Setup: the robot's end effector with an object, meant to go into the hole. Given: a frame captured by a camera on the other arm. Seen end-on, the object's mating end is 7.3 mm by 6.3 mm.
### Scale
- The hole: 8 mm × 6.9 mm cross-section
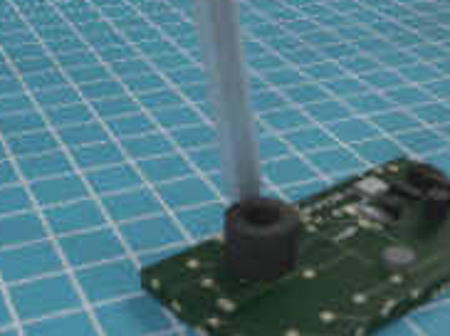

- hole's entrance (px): [261, 215]
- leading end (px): [245, 192]
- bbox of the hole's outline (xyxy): [241, 204, 282, 226]
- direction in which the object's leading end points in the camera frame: [0.14, 0.72, 0.68]
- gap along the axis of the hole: 1.6 mm
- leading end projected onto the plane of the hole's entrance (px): [245, 200]

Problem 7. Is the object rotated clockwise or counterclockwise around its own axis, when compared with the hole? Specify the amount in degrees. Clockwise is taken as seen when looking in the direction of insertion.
Hard to tell from this view: probably between 39.0° clockwise and 11.0° clockwise. A closer look or another angle would help.

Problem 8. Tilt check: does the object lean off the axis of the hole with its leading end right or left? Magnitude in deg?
right, 8.4°

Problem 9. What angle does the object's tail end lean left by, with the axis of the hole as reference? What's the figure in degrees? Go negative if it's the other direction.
8.4

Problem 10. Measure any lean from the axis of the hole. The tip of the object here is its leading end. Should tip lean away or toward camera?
toward

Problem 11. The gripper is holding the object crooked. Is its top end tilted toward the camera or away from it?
toward

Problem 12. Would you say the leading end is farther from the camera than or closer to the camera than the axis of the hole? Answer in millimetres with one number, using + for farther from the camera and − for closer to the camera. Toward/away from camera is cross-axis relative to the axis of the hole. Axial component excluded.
5.2
